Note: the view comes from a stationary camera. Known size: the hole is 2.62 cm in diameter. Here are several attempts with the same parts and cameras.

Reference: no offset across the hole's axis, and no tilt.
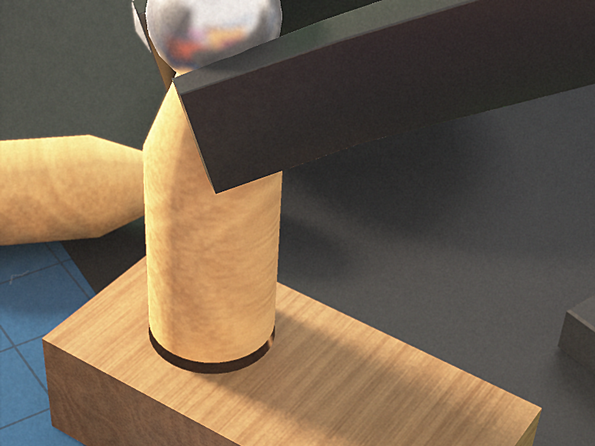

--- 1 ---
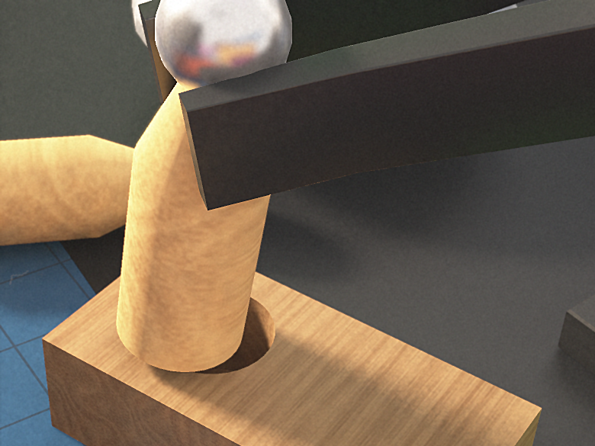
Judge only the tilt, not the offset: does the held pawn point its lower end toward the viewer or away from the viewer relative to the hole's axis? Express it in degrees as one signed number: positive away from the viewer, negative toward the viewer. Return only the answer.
2
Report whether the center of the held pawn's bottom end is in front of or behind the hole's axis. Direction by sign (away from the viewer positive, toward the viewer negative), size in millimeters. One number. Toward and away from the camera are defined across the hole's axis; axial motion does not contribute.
-2.1
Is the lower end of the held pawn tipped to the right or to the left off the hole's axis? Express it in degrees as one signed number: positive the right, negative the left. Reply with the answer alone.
-7
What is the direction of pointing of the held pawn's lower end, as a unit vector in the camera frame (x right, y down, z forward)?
[-0.20, 0.73, 0.65]
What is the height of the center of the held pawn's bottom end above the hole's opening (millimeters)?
2.6 mm

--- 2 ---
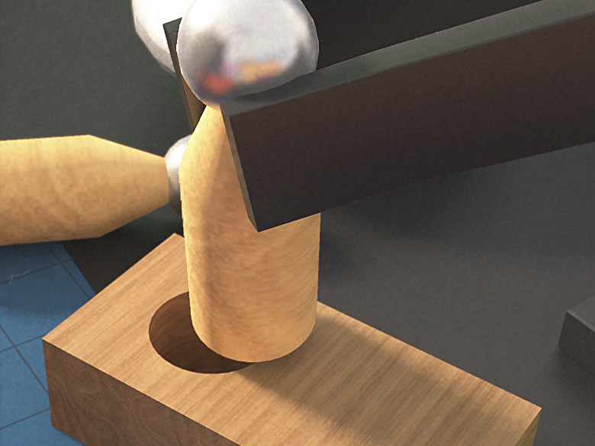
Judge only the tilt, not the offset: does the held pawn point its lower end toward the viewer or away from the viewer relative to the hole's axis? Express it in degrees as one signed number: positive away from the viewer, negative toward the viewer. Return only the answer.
10
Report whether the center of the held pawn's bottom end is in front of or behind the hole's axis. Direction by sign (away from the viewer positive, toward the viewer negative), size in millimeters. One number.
0.3
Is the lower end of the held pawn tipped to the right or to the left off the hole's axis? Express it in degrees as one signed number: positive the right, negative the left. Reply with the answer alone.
2
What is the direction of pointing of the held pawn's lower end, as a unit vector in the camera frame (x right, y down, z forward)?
[-0.05, 0.63, 0.77]
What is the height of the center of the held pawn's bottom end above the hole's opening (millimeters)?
4.7 mm

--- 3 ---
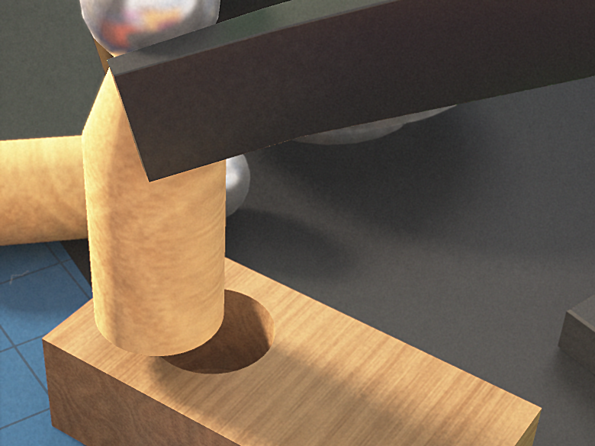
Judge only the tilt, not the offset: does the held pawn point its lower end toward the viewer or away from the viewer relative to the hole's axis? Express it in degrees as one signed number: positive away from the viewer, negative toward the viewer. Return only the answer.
0
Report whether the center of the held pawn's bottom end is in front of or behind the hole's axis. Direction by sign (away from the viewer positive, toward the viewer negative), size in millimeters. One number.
-2.6
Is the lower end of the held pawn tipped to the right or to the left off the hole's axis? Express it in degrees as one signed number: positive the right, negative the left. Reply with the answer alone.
0
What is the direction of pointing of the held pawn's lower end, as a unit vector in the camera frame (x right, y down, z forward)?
[-0.08, 0.76, 0.64]
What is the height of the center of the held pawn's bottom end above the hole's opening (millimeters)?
7.1 mm
